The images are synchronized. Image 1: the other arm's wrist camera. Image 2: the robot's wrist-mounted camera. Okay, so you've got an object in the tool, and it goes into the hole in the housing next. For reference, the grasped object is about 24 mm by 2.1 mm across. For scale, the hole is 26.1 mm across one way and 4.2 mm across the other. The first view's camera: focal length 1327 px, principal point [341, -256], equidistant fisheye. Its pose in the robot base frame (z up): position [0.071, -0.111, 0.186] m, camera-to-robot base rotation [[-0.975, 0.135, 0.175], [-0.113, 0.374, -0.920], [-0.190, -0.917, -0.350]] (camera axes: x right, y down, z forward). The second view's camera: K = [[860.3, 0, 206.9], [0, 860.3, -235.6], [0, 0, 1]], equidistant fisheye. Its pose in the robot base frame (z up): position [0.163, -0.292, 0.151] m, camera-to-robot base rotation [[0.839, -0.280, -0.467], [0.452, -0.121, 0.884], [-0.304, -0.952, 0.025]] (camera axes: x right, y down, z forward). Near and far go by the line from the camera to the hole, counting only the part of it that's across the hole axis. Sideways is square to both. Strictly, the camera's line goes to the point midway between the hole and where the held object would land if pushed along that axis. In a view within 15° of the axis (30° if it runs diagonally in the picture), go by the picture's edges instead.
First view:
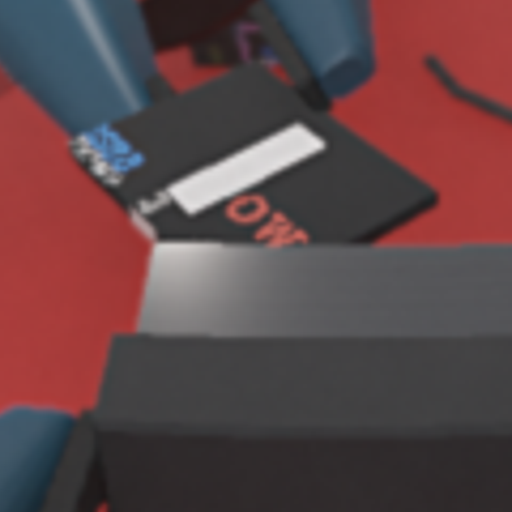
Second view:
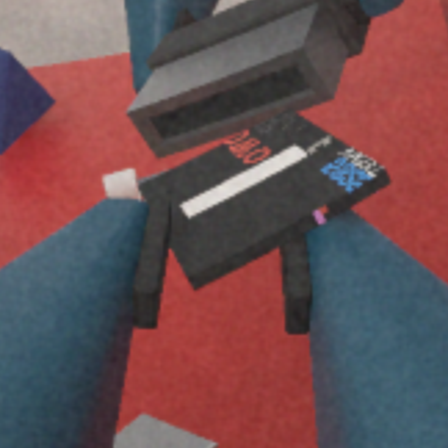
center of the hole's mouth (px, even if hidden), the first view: [341, 289]
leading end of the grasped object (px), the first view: [341, 255]
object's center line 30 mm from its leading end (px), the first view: [173, 114]
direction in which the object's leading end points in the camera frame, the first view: [0.60, 0.23, -0.76]
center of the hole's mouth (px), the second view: [225, 107]
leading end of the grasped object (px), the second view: [217, 153]
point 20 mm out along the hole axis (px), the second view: [181, 191]
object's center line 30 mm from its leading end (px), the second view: [286, 225]
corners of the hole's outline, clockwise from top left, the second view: [147, 121], [294, 68], [308, 91], [162, 142]
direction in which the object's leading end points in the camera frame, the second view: [-0.24, 0.16, 0.96]
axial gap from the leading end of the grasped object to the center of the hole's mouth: 0.85 cm
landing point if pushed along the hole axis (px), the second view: [233, 120]
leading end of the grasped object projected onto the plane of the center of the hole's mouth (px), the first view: [341, 310]

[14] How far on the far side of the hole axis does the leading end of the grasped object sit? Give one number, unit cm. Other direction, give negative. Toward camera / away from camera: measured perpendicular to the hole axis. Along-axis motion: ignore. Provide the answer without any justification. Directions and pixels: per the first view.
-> 0.24

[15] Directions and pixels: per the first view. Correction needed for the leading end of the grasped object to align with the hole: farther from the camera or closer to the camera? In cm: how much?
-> closer, 0.24 cm

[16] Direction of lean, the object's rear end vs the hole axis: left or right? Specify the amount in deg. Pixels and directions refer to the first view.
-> left, 37°

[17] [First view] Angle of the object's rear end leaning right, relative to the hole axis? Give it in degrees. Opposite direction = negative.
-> -37

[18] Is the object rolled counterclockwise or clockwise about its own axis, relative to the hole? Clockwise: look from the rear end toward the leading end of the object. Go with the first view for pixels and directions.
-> clockwise

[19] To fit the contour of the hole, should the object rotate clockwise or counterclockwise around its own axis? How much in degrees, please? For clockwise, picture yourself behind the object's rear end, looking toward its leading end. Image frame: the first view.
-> counterclockwise, 7°

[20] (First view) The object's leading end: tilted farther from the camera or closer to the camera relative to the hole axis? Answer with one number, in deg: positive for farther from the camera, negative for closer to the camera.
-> 3

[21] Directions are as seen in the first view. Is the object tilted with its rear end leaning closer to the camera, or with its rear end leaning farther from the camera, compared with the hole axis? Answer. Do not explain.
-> closer

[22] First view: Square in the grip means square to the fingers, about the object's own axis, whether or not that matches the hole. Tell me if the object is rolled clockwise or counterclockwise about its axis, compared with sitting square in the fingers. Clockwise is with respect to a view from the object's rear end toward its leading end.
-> counterclockwise
